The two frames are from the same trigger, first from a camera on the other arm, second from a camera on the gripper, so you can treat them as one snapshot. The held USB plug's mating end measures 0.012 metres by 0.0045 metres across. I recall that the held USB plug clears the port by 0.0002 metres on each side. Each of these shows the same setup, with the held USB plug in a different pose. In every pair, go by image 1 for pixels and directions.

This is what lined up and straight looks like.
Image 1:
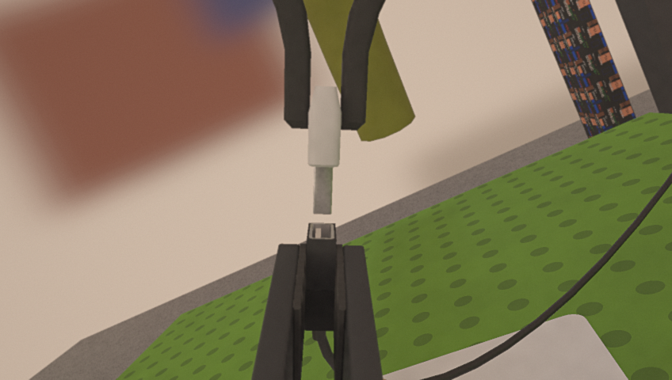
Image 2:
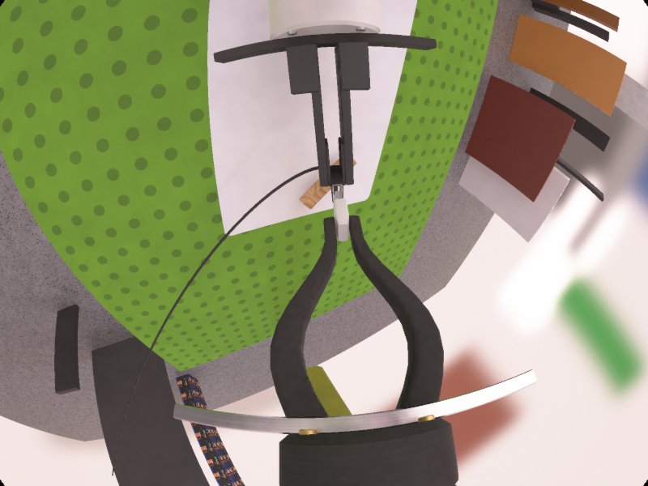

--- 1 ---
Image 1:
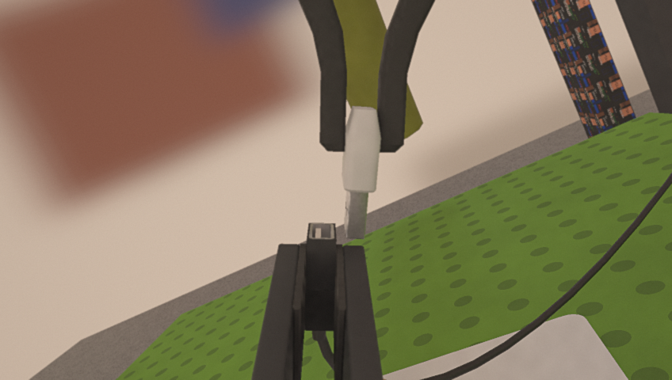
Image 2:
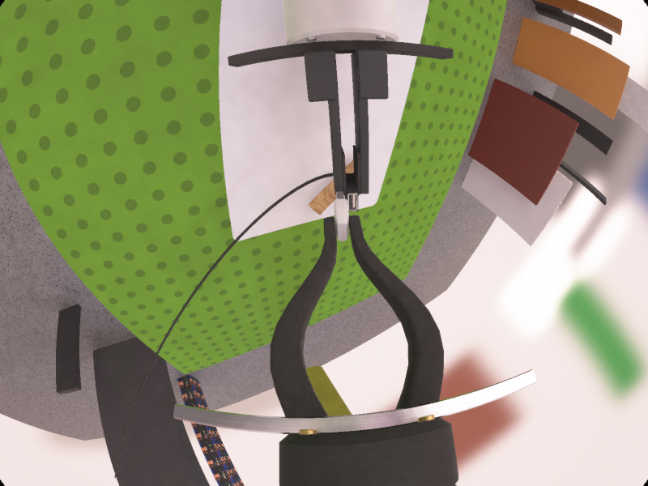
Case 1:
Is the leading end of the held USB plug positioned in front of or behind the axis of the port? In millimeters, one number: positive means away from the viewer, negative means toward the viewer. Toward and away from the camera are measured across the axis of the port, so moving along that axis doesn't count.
-3
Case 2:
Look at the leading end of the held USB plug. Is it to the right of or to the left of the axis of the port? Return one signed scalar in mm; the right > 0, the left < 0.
8
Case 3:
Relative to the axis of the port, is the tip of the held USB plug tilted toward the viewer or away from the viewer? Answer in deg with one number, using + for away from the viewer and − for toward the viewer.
1
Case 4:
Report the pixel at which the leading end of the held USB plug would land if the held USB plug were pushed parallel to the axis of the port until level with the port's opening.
(353,235)
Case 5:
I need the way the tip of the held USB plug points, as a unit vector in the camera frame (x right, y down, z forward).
[-0.07, 0.97, 0.23]

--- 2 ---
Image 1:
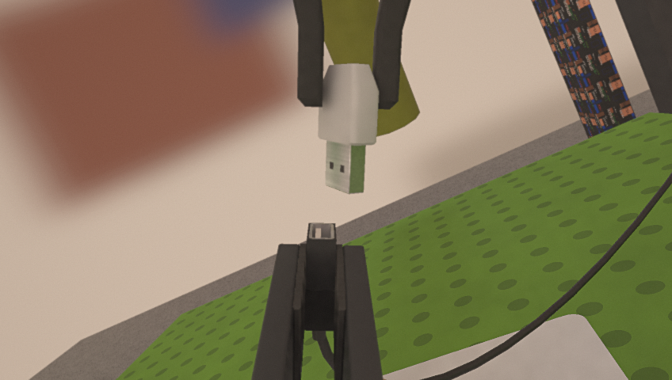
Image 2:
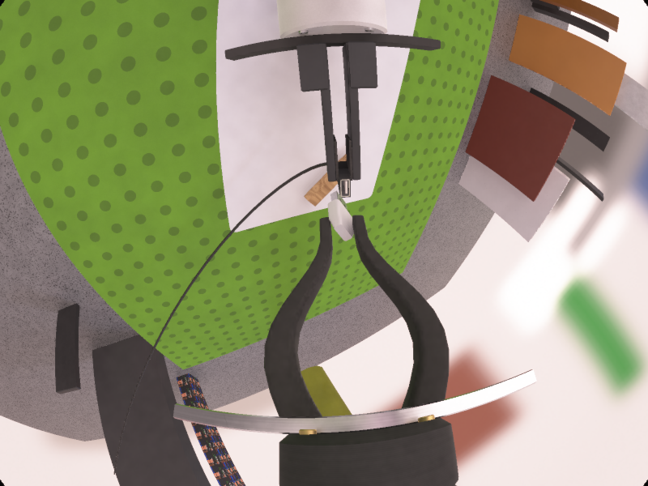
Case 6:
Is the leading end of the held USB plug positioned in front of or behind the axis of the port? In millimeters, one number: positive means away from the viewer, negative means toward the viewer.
0
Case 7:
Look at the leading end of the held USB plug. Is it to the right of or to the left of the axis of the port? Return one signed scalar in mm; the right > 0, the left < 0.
5
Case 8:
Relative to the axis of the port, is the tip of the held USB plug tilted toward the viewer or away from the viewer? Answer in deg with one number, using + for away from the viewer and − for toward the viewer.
0
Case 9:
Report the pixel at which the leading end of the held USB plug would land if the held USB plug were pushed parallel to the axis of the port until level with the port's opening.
(342,231)
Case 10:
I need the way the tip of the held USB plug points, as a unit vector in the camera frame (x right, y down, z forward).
[-0.03, 0.98, 0.20]

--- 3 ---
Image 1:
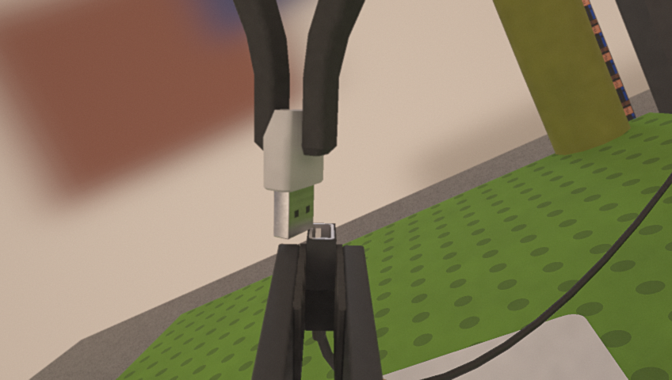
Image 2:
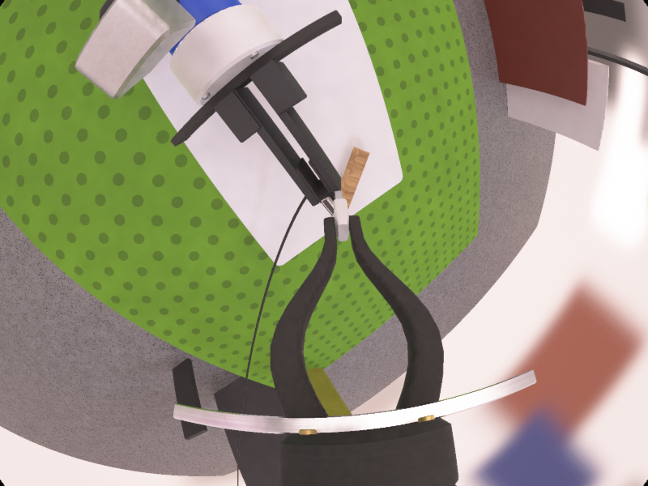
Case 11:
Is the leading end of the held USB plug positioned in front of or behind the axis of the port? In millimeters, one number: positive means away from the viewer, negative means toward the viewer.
-2
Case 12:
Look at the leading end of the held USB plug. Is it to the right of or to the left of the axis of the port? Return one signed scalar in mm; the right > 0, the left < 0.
-7
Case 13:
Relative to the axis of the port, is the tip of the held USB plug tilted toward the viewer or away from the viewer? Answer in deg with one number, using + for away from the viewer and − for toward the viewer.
0
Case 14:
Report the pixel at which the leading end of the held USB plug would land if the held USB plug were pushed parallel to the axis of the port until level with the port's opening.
(294,232)
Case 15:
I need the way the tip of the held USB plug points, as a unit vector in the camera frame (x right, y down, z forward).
[-0.03, 0.98, 0.20]
